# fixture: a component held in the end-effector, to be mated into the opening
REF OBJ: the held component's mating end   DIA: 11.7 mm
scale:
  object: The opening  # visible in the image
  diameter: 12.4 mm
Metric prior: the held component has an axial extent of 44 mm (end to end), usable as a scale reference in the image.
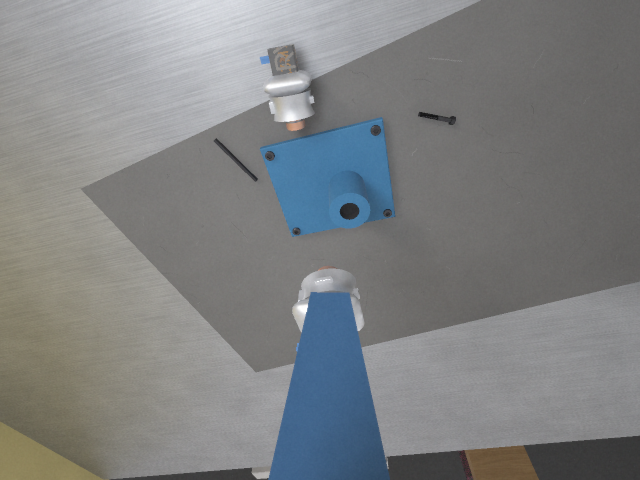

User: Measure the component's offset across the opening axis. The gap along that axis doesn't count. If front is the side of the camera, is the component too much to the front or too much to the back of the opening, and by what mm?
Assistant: Too much to the front, 1 mm.
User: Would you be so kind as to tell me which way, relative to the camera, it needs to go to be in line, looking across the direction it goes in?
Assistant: Away from the camera
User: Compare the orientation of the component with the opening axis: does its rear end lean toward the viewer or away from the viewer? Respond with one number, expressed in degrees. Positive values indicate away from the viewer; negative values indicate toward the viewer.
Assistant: 0
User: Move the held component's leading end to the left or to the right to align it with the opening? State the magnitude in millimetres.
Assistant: Right, 14 mm
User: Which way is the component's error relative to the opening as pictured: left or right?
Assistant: Left
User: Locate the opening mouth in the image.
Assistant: (349, 211)
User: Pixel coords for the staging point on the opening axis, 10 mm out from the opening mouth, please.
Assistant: (350, 219)
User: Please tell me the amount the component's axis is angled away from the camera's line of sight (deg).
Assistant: 42°
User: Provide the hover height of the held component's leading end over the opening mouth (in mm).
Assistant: 59 mm
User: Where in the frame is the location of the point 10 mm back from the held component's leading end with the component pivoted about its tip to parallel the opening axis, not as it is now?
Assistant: (328, 289)
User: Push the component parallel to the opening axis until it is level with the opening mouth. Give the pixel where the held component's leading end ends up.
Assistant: (327, 211)
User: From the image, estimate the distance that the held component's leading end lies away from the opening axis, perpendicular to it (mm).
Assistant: 14 mm
